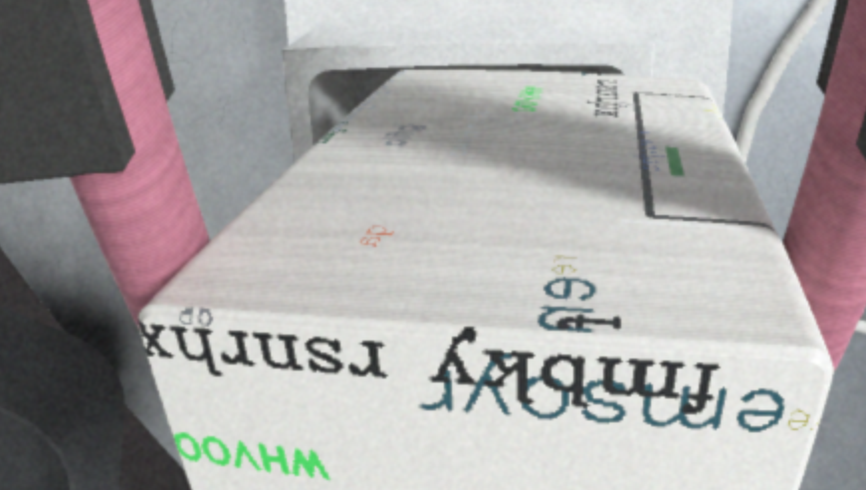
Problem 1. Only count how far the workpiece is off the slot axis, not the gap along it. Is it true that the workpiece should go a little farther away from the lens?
Yes

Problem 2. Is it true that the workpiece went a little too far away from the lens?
No

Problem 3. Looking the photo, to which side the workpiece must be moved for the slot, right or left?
Left

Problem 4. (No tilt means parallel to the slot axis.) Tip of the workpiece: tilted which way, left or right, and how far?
8° to the right

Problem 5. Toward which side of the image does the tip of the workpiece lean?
Right
